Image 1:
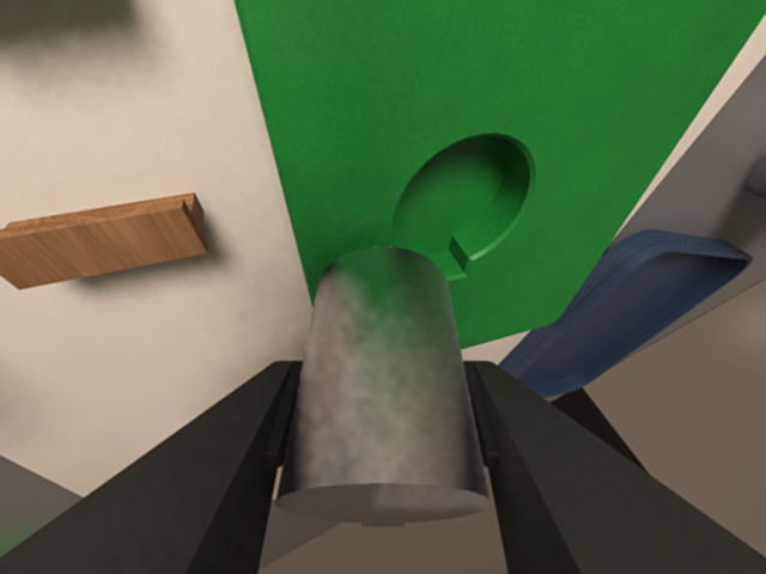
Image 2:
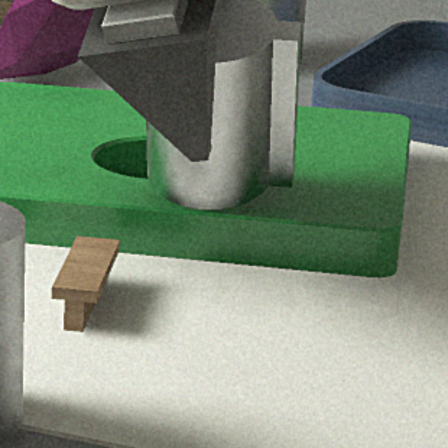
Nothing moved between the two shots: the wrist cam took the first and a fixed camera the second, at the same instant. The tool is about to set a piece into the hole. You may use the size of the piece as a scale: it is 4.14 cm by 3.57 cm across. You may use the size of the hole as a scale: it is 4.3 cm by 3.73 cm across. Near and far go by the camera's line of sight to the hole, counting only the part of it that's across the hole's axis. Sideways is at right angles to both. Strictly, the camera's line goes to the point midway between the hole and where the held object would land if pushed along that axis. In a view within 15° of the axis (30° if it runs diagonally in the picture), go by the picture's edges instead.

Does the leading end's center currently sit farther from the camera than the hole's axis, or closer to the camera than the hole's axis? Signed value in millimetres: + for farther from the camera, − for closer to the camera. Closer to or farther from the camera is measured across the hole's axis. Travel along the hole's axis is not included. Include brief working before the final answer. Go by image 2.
Image 2: leading end at (210, 171), hole at (156, 157)
Image 1: leading end at (383, 296), hole at (464, 212)
Let g be the gap along the axis, d the offset away from image 2's camera, and s the offset to the right in image 2
s ≈ 15.8 mm
In image 2 it looks -3.4 mm out along the axis: 0.94 g + 0.33 d - 0.01 s = -3.4
In image 1 it looks -30.3 mm across the axis (right is positive): 0.83 d - 0.55 s = -30.3
Solving: g = 5.7 mm, d = -26.0 mm
Answer: -26.0

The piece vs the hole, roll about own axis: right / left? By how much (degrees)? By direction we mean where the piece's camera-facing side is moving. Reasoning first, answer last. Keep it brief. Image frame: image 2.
Across its leading end, its midline runs from (138, 165) to (283, 177)
Matched to the hole, that would run from (138, 165) to (283, 177)
So it's rolled about 0°
Answer: 0 degrees

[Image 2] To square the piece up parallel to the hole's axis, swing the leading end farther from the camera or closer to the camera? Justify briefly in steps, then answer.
If it were straight, the piece would be seen about 70° from end-on
It's seen about 53° from end-on
Its tail end leans 70 - 53 = 17° closer to the camera, so its leading end points farther from the camera
Answer: Closer

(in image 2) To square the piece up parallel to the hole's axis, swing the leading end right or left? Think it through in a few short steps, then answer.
Leading end at (210, 171)
10 mm back along its center line: (210, 142)
If it were straight, that would be at (212, 137)
The difference has a component of 1.8 px left
At about 3.57 px/mm, that's 1.8 / 3.57 = 0.5 mm
Its tail end leans asin(0.5 / 10) = 3° that way, so its leading end points right
Answer: Left

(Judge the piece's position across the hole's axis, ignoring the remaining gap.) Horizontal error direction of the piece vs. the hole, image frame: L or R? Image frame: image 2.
R
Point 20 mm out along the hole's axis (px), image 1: (508, 263)
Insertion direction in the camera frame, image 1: [-0.30, -0.70, 0.65]
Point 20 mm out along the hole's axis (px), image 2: (159, 92)
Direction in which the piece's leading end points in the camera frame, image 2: [0.06, 0.75, 0.66]
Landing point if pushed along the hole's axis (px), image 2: (209, 189)
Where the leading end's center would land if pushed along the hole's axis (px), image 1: (377, 283)

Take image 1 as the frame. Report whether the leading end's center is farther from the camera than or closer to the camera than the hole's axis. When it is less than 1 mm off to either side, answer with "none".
Farther

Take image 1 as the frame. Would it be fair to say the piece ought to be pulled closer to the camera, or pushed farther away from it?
pulled
